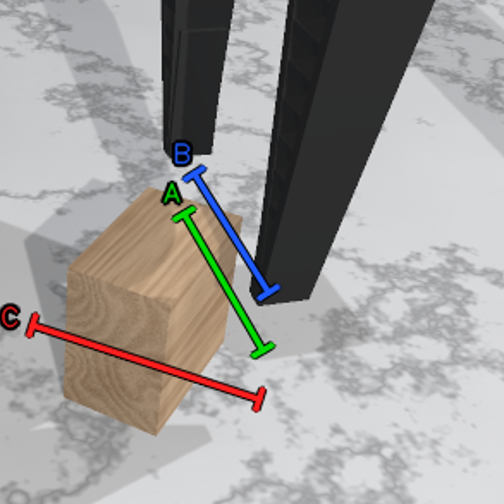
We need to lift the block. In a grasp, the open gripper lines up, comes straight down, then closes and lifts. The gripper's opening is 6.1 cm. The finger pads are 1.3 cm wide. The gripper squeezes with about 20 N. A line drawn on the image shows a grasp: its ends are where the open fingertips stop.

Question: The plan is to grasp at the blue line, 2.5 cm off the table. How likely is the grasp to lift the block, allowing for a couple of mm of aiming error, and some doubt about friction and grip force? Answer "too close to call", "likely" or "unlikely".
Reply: unlikely
